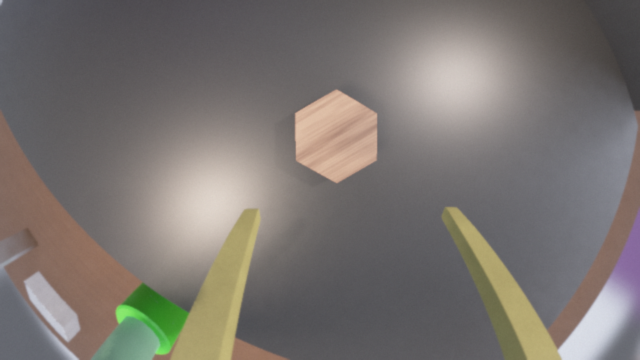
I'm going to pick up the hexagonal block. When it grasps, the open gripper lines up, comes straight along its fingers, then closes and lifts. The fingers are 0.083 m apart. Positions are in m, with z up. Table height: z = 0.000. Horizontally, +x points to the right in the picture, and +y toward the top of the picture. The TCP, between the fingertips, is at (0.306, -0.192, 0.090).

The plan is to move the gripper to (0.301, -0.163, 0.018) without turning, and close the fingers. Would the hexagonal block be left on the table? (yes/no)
no

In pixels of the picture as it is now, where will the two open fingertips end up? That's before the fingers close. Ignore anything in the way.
(273, 138) and (391, 139)
